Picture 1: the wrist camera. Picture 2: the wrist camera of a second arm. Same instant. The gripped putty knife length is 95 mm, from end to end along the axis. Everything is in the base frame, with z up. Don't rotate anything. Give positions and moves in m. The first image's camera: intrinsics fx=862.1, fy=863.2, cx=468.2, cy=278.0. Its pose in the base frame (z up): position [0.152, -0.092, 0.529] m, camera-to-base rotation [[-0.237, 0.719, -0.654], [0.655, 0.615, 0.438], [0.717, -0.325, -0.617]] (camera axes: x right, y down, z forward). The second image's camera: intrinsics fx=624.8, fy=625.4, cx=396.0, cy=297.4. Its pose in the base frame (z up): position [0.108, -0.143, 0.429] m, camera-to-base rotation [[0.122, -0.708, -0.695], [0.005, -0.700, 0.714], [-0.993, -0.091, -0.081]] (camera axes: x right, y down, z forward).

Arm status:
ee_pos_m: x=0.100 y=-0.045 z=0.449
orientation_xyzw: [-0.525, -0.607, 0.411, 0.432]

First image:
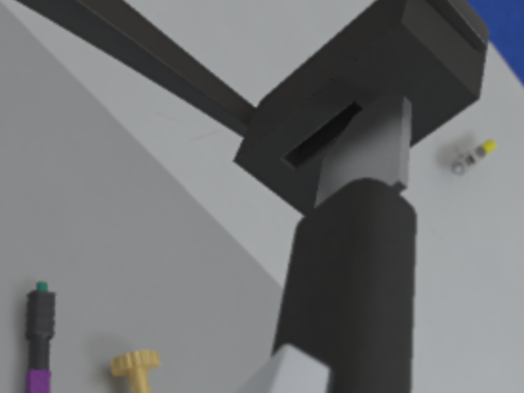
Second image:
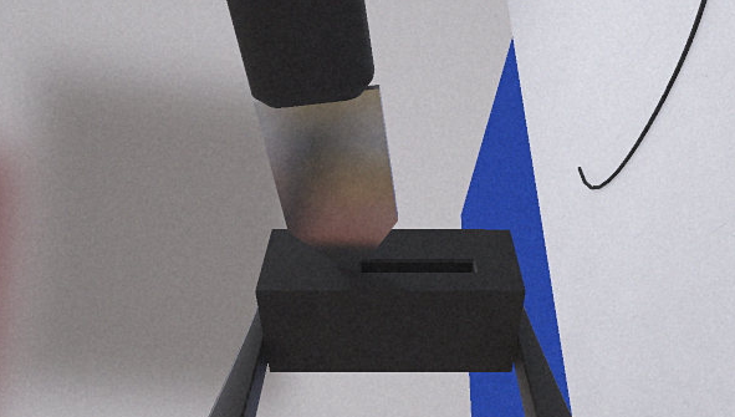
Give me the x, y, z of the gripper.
x=0.100 y=-0.045 z=0.449
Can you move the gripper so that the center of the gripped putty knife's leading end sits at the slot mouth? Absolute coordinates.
x=0.101 y=-0.046 z=0.436
